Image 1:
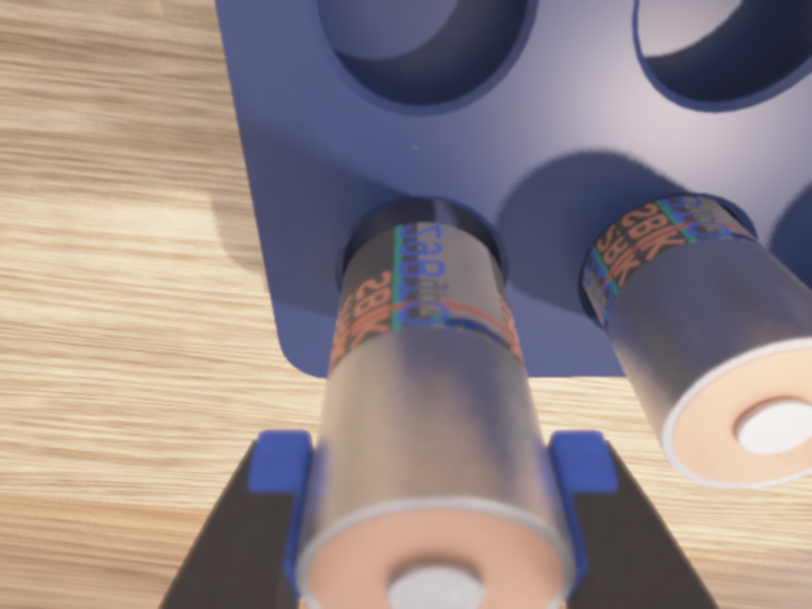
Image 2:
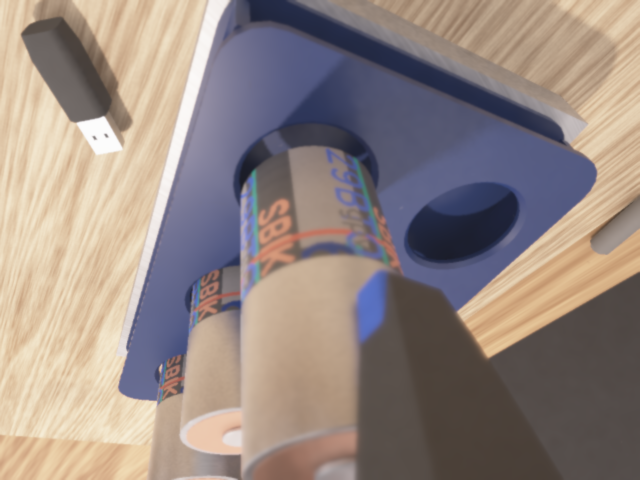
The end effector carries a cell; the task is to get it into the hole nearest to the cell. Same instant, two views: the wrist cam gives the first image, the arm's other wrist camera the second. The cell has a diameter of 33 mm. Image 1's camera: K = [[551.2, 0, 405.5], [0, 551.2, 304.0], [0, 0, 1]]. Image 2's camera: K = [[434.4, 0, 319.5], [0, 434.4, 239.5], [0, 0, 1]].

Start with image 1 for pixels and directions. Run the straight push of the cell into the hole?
Yes. It's lined up and straight, so push it straight in.
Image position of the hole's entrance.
(421, 275)
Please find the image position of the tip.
(422, 293)
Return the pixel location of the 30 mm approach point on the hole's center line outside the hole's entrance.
(425, 369)
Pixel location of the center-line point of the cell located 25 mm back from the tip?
(426, 375)
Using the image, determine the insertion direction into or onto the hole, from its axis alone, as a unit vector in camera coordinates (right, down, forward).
[0.00, -0.58, 0.81]
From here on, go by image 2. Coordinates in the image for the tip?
(308, 201)
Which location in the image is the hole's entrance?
(307, 185)
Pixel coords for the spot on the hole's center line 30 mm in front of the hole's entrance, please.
(322, 276)
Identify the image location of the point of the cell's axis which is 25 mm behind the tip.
(321, 280)
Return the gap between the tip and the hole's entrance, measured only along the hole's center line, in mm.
6
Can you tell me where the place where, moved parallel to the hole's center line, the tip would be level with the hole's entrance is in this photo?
(305, 185)
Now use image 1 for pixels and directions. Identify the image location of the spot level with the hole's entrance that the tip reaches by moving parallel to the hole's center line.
(421, 277)
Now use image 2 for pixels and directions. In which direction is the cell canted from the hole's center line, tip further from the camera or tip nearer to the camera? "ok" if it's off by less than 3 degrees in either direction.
ok
